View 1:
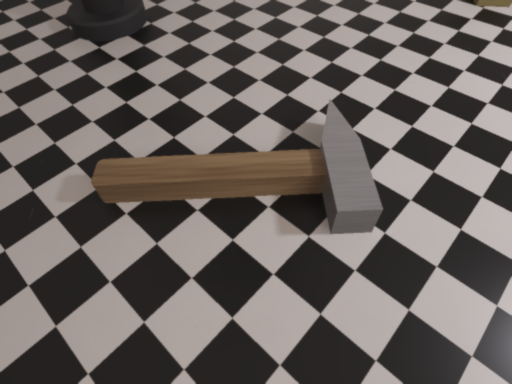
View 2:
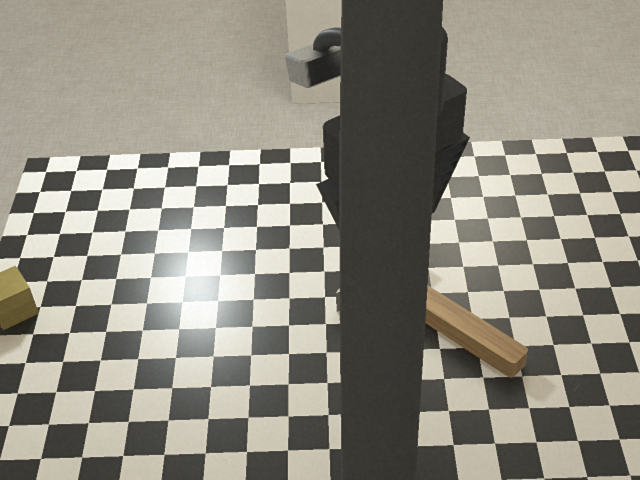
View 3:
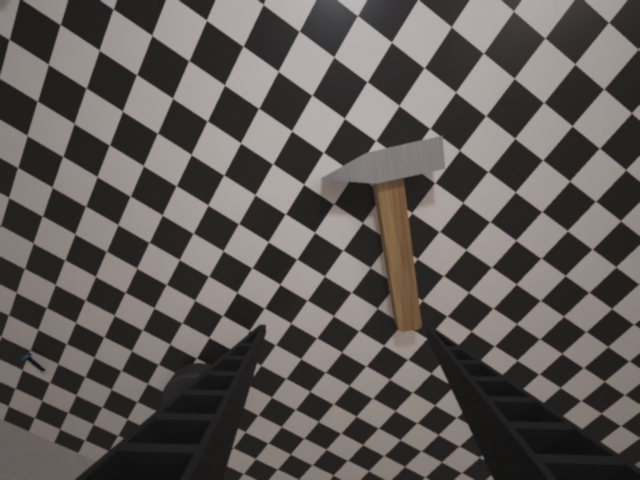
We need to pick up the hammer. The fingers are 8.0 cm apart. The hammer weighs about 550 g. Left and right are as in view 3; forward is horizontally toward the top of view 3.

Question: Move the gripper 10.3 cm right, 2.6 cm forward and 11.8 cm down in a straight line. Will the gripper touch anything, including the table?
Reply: No.
